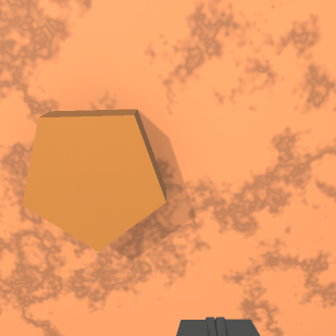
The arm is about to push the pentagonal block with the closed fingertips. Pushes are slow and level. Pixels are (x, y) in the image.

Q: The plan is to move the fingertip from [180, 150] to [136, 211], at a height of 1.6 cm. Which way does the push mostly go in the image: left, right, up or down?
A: down

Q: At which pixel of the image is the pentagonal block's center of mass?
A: [95, 175]

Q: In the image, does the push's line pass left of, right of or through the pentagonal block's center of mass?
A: Right of it

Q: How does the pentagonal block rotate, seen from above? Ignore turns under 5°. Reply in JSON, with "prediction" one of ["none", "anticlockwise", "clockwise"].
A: {"prediction": "clockwise"}
